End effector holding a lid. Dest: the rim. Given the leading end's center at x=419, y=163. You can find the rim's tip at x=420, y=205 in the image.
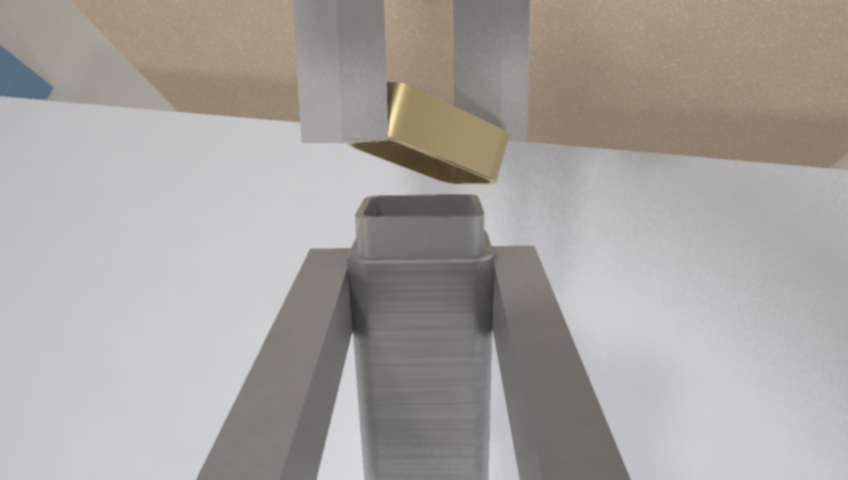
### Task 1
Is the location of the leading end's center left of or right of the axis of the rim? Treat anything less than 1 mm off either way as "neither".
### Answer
neither
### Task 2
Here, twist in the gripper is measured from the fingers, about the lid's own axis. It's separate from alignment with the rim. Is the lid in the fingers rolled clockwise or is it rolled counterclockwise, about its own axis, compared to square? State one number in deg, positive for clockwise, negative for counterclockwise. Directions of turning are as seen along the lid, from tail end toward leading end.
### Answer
15
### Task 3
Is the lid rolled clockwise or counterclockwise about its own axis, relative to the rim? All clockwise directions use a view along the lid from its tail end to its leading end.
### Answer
Counterclockwise
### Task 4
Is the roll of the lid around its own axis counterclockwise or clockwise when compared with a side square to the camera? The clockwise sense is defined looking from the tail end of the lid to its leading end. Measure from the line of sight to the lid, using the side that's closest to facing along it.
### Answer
Counterclockwise
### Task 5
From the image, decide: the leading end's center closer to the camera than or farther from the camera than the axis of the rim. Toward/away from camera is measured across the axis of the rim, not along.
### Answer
Farther
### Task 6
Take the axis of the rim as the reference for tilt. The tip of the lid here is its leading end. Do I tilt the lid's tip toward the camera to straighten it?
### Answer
No.
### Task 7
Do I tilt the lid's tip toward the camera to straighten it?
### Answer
No.
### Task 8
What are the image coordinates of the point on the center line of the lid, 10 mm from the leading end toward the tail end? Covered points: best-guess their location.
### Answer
x=430, y=126
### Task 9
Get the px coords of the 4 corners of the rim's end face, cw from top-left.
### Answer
x=365, y=195, x=477, y=193, x=485, y=216, x=352, y=218
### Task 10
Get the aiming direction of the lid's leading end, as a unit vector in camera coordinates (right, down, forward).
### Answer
[-0.28, 0.96, -0.04]
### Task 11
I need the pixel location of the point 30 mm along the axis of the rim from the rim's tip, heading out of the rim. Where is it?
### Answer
x=417, y=81
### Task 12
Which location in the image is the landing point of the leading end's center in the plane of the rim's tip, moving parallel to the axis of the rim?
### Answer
x=420, y=200
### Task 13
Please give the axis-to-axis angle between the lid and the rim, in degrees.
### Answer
27
